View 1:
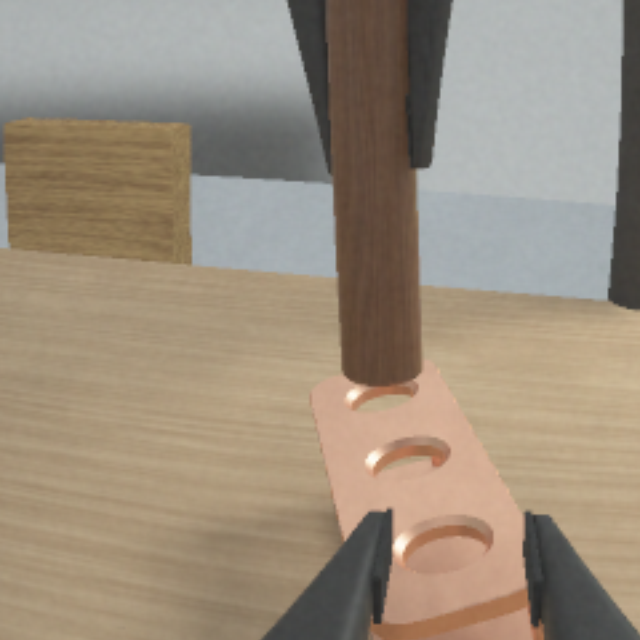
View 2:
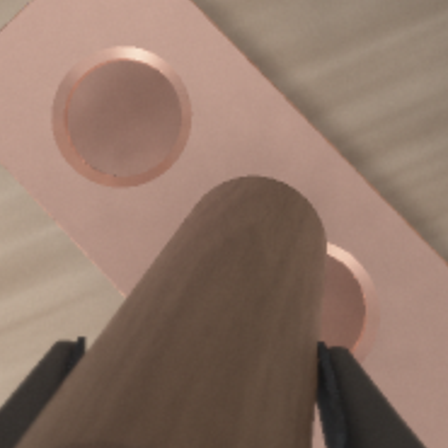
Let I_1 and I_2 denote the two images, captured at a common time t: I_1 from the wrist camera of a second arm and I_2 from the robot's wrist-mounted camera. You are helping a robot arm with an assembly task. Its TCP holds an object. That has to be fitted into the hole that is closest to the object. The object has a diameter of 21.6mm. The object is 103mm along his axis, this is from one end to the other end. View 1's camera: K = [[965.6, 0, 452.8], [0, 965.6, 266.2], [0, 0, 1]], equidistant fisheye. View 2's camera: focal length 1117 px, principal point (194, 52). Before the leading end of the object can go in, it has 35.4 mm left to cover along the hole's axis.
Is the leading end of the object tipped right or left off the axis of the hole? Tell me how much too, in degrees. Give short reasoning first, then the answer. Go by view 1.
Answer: Leading end at (382, 374)
50 mm back along its center line: (375, 188)
If it were straight, that would be at (342, 195)
The difference has a component of 33.4 px right
At about 3.96 px/mm, that's 33.4 / 3.96 = 8.4 mm
Its tail end leans asin(8.4 / 50) = 10° that way, so its leading end points left
So: Left, 10°

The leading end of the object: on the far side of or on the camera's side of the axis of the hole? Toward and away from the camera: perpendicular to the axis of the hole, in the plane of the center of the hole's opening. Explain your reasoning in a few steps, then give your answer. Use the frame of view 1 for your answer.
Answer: Leading end at (382, 374), hole at (407, 457)
Gap along the axis ≈ 35.4 mm
Pushed straight in, it lands at (408, 486)
Its miss has a component of 27.9 px towards the camera
Scale that way ≈ 1.69 px/mm
Offset = 27.9 / 1.69 = 16.5 mm
So: Camera's side

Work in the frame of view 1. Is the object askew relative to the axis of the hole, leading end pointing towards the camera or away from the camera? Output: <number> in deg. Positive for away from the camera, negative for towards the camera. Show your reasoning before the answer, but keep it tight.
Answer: If it were straight, the object would be seen about 67° from end-on
It's seen about 71° from end-on
Its tail end leans 71 - 67 = 4° away from the camera, so its leading end points towards the camera
So: -4
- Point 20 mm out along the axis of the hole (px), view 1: (393, 398)
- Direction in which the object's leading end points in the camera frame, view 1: [0.02, 0.97, 0.22]
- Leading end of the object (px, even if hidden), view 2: (255, 245)
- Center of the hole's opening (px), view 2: (306, 312)
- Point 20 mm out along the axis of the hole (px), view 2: (312, 327)
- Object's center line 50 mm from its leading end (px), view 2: (216, 349)
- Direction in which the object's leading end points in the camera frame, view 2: [0.14, -0.05, 0.99]
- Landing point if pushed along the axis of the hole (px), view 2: (254, 235)
